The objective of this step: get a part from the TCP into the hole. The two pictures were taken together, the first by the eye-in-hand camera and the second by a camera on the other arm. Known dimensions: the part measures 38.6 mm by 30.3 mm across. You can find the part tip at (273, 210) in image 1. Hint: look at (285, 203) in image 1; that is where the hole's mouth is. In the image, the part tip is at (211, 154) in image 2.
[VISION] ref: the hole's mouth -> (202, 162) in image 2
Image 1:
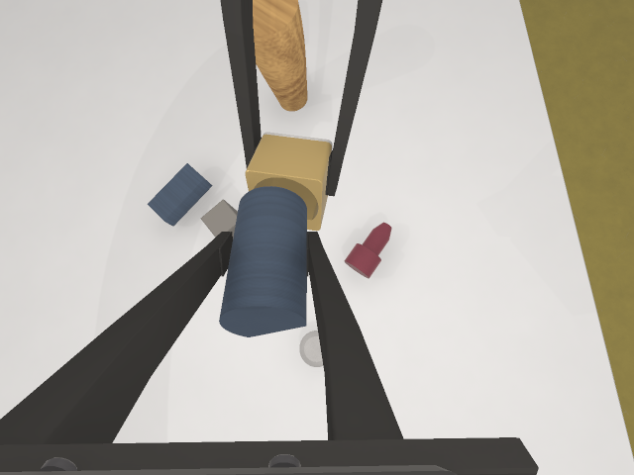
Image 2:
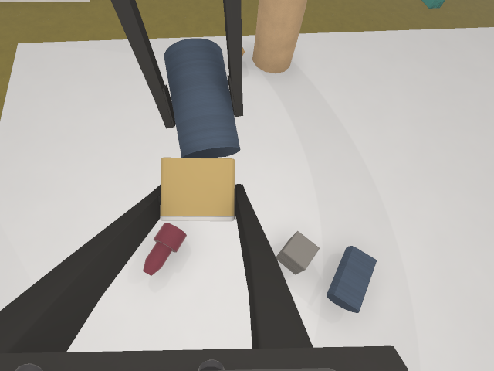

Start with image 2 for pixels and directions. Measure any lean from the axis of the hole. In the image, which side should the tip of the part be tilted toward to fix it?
Left
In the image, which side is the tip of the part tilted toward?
Right
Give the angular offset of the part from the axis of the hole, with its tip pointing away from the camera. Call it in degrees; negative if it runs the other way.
-3
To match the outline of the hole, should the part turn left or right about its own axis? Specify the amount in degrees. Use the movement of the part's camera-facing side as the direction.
27 degrees left
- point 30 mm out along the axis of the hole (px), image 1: (271, 244)
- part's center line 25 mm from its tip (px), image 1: (270, 246)
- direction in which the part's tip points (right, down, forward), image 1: [-0.01, -0.81, 0.59]
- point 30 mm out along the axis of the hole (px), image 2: (203, 116)
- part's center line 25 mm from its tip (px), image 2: (204, 117)
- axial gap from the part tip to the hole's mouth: 5 mm
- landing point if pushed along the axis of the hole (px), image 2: (211, 162)
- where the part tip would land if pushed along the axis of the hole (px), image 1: (275, 204)
